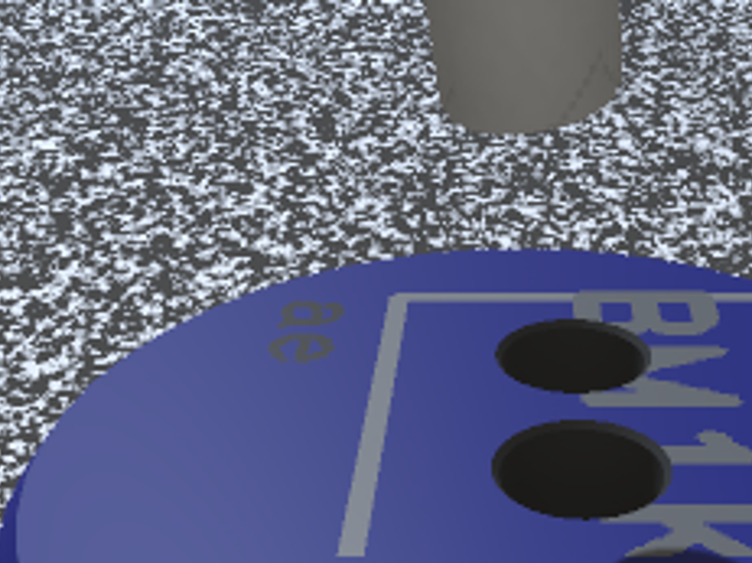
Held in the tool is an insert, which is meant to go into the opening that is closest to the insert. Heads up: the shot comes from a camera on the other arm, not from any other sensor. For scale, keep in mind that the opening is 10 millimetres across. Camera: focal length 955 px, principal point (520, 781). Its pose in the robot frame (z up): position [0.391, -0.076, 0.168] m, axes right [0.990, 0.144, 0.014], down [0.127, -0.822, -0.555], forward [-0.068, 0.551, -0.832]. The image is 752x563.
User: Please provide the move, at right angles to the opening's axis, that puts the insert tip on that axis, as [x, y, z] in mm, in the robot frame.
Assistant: [3.6, -3.2, 0.5]
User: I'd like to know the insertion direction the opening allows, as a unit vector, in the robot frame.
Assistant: [0.03, -0.11, -0.99]
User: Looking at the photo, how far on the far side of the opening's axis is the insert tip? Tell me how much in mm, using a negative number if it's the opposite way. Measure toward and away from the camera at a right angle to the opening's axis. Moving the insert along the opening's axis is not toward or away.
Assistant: 3.6
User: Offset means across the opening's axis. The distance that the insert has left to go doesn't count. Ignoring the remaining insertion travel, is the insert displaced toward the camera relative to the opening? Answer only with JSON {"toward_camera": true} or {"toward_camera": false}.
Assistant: {"toward_camera": false}
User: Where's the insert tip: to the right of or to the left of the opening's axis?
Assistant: Left
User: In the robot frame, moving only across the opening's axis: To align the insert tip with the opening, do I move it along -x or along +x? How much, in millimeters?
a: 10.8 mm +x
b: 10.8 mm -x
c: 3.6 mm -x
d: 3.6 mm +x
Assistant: d
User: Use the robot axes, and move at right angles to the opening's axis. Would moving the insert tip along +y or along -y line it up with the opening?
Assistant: -y
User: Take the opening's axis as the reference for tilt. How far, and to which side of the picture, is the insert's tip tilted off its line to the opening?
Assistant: 6° to the right
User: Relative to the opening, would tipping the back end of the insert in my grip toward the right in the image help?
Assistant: Yes
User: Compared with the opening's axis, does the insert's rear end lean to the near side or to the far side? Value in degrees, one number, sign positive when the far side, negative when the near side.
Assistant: -5
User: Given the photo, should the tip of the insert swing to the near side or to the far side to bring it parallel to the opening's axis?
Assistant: Near side
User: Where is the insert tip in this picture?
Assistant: (531, 95)
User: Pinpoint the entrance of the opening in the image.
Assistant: (581, 466)
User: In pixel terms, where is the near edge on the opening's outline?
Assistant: (581, 515)
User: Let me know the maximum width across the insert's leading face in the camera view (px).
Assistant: 173
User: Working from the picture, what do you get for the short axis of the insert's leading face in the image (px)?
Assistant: 69
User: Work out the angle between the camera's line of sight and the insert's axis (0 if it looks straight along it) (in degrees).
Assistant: 71
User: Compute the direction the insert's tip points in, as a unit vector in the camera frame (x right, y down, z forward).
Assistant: [0.11, 0.57, 0.81]
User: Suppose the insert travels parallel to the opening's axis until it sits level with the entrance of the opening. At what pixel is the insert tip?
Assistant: (528, 433)
